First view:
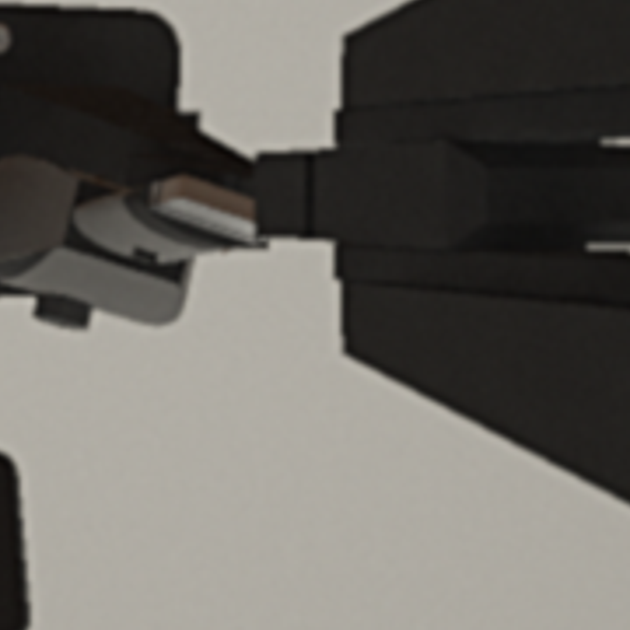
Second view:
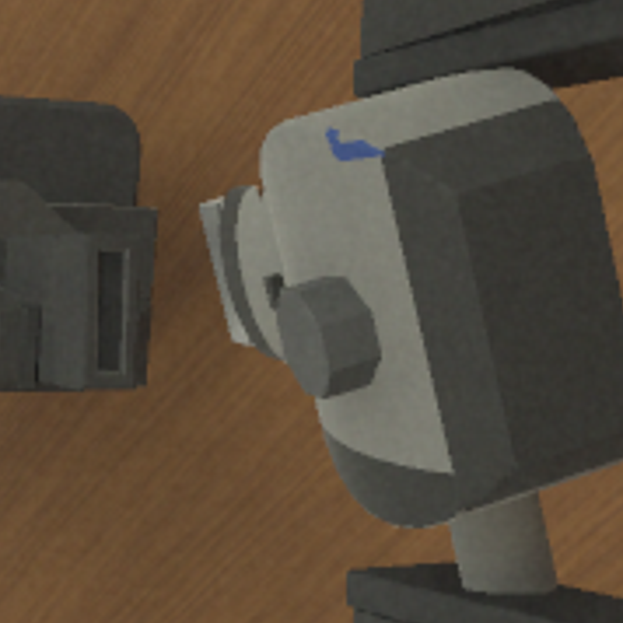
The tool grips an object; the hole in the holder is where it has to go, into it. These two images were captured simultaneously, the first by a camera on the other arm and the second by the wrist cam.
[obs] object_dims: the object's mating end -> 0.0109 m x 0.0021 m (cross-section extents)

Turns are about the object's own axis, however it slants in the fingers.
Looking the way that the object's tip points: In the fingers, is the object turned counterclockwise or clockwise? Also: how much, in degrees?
17° counterclockwise
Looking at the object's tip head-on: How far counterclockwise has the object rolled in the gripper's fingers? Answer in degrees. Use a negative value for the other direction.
-17
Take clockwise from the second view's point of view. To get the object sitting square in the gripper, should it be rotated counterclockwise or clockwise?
Clockwise
